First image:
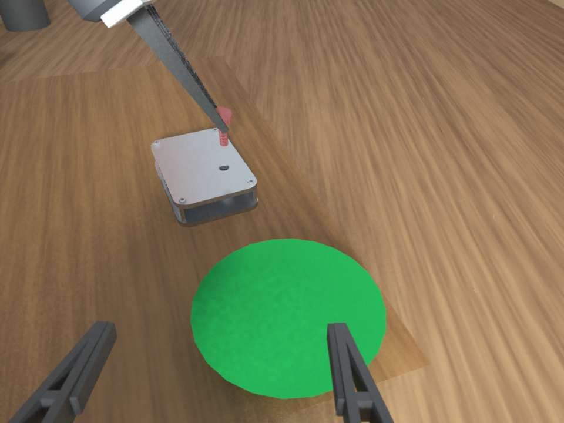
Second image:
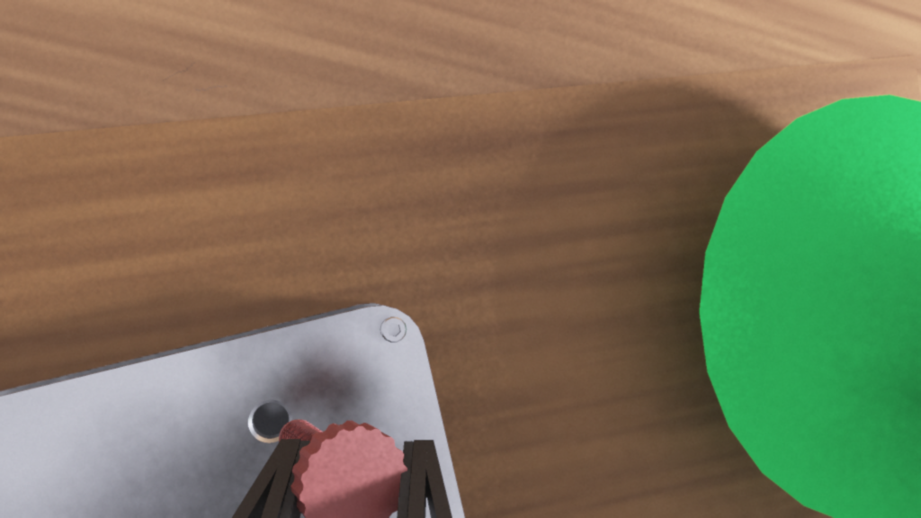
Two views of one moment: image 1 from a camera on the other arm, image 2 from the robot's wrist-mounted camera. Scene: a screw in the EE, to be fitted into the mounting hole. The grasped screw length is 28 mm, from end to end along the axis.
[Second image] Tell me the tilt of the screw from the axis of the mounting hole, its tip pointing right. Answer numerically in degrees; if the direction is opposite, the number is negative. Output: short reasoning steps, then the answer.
Tip at [296, 436]
20 mm back along its center line: [335, 467]
If it were straight, that would be at [295, 469]
The difference has a component of 40.7 px right
At about 7.56 px/mm, that's 40.7 / 7.56 = 5.4 mm
Its rear end leans asin(5.4 / 20) = 16° that way, so its tip points left
Final answer: -16
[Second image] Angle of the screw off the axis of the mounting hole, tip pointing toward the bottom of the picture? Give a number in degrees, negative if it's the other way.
-1
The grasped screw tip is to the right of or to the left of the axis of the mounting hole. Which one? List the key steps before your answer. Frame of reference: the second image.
Tip at [296, 436], mounting hole at [270, 421]
Gap along the axis ≈ 23.3 mm
Pushed straight in, it lands at [297, 411]
Its miss has a component of 26.6 px right
Scale that way ≈ 5.33 px/mm
Offset = 26.6 / 5.33 = 5.0 mm
Final answer: Right
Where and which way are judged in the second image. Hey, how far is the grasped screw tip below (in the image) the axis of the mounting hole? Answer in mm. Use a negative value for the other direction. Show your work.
Tip at [296, 436], mounting hole at [270, 421]
Gap along the axis ≈ 23.3 mm
Pushed straight in, it lands at [297, 411]
Its miss has a component of 9.1 px toward the top of the picture
Scale that way ≈ 5.21 px/mm
Offset = 9.1 / 5.21 = 1.7 mm
Final answer: -1.7
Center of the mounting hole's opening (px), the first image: [223, 167]
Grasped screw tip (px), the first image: [224, 143]
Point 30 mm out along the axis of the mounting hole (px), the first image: [220, 132]
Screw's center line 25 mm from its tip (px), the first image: [221, 117]
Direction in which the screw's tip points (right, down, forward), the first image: [-0.04, 0.57, 0.82]
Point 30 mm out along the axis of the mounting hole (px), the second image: [261, 459]
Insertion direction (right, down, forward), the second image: [-0.22, 0.03, 0.98]
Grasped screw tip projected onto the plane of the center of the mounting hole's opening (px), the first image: [226, 171]
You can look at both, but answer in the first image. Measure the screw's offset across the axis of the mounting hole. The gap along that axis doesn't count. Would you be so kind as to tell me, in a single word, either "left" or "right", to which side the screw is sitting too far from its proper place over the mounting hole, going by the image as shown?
right
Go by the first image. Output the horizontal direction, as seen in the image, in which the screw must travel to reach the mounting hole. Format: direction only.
left
